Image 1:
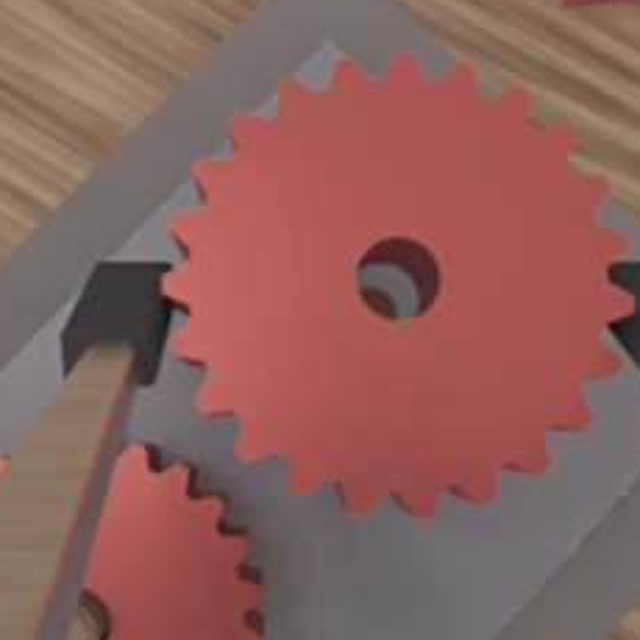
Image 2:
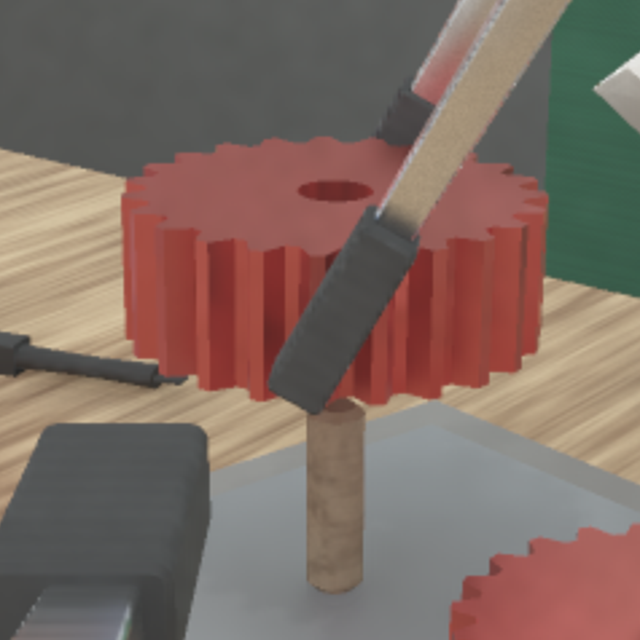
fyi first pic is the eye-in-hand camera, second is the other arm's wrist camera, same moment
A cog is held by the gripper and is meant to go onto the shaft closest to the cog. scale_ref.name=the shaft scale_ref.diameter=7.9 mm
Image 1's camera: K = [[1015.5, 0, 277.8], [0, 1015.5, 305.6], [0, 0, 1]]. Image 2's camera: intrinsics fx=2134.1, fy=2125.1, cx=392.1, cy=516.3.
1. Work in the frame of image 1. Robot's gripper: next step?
It's lined up and straight, so slide it straight on.
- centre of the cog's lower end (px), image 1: [381, 300]
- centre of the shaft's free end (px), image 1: [371, 312]
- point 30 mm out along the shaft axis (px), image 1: [394, 281]
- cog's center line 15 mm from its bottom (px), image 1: [394, 284]
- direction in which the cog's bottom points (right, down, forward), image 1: [0.00, 0.12, 0.99]
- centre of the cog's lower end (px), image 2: [333, 330]
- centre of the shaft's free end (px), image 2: [336, 404]
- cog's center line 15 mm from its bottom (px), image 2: [334, 222]
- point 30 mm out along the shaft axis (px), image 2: [337, 190]
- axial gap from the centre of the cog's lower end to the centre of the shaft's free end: 11 mm
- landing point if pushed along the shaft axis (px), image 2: [333, 403]
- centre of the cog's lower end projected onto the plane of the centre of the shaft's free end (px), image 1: [374, 309]

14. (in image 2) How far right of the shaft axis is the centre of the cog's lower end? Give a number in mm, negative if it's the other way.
0
